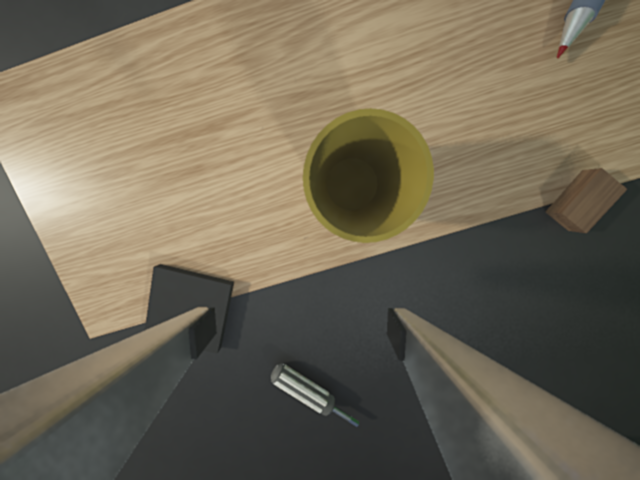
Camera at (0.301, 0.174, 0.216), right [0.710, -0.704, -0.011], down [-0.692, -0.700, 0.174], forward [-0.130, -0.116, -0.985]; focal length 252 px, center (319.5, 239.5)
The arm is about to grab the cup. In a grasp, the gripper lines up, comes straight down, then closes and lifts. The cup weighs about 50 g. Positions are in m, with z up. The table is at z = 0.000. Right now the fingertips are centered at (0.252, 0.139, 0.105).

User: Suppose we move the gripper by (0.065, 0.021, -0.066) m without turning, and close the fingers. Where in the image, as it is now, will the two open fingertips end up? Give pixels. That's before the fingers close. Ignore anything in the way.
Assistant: (295, 192) and (413, 192)

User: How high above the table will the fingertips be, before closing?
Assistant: 0.039 m

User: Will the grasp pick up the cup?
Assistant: Yes.

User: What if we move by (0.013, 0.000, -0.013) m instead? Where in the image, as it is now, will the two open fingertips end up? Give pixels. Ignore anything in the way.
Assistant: (243, 291) and (399, 292)

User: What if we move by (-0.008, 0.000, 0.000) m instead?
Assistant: (205, 331) and (374, 332)

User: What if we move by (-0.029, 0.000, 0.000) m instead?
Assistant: (177, 359) and (342, 360)

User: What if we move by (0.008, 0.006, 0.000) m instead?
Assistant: (218, 300) and (392, 301)
